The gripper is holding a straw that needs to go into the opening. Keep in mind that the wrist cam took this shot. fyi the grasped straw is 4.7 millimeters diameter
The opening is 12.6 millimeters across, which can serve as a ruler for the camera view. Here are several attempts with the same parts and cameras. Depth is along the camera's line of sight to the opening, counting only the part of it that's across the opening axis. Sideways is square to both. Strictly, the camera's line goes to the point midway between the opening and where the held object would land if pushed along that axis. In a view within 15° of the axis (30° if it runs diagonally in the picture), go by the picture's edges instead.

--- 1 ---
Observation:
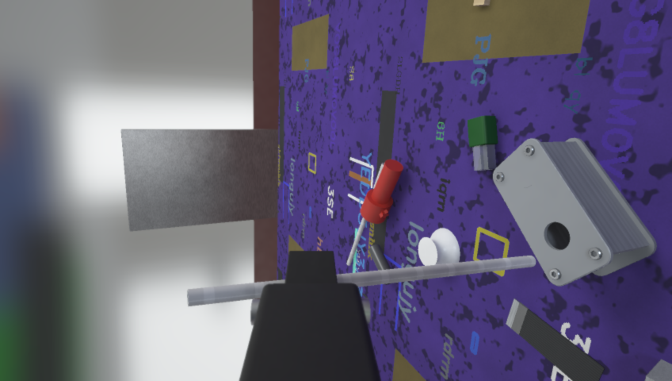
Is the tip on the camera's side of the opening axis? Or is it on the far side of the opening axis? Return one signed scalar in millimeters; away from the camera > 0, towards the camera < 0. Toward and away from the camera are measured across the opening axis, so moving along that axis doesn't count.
0
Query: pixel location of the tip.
(531, 261)
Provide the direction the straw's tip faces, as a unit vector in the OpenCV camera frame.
[0.91, 0.00, 0.42]

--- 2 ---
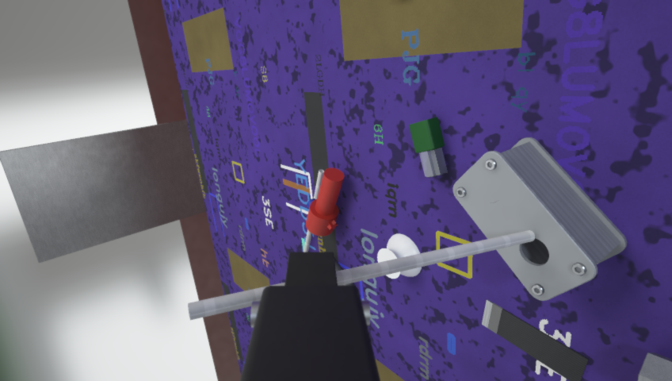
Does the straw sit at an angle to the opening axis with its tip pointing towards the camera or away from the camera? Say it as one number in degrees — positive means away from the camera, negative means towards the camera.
-3
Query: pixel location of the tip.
(530, 235)
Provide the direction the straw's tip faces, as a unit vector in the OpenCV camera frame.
[0.90, -0.11, 0.42]
